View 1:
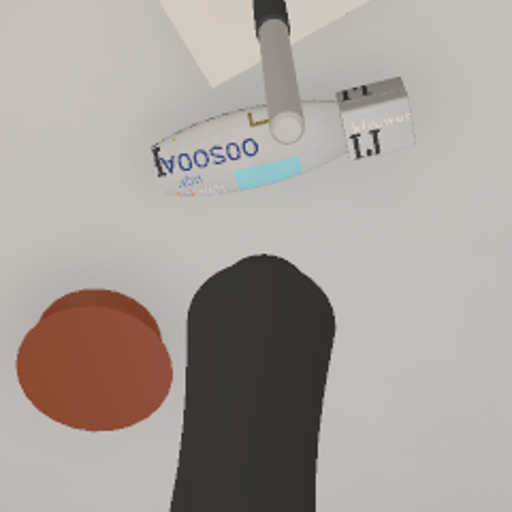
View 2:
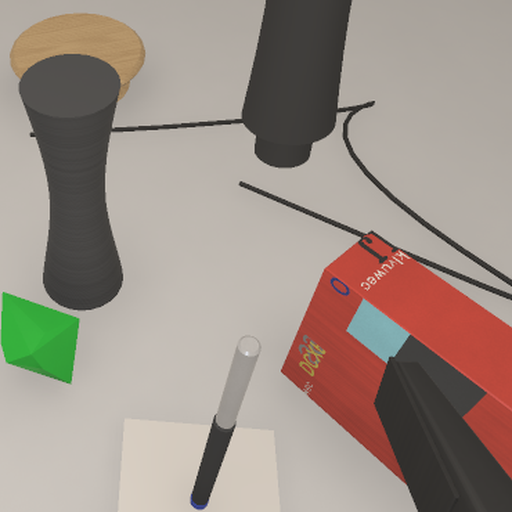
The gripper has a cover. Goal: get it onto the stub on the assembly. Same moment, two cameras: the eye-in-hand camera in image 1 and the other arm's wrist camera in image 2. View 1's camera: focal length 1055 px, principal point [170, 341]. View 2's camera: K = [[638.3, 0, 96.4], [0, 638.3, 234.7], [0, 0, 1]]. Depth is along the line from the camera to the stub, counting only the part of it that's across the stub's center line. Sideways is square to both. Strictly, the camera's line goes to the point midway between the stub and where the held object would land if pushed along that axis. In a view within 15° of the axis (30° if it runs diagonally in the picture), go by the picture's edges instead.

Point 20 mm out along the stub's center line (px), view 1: [294, 178]
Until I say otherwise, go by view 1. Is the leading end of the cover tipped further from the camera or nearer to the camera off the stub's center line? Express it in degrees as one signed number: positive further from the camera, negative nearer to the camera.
4
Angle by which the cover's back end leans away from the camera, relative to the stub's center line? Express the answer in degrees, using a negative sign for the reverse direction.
-4
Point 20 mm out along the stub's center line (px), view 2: [262, 306]
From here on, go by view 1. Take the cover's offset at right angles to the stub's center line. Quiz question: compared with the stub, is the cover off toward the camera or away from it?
Toward it
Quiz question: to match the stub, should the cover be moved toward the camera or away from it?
Away from it
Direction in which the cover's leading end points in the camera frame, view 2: [0.07, 0.71, 0.71]
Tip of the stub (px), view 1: [287, 130]
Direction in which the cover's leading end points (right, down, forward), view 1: [0.12, -0.53, 0.84]
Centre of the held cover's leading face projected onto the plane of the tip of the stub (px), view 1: [248, 97]
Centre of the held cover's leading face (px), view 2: [281, 151]
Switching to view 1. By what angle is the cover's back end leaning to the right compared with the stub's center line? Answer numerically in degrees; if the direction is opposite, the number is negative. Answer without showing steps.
-5
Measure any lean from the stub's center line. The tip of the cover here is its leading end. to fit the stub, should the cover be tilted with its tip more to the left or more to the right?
left
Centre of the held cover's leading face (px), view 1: [264, 292]
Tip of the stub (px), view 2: [249, 344]
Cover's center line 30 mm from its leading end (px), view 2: [304, 21]
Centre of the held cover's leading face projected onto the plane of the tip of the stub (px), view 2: [236, 315]
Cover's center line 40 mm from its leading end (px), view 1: [245, 483]
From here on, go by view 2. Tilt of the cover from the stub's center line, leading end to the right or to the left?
Right
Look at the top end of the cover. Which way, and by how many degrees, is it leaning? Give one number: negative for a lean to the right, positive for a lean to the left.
+4°
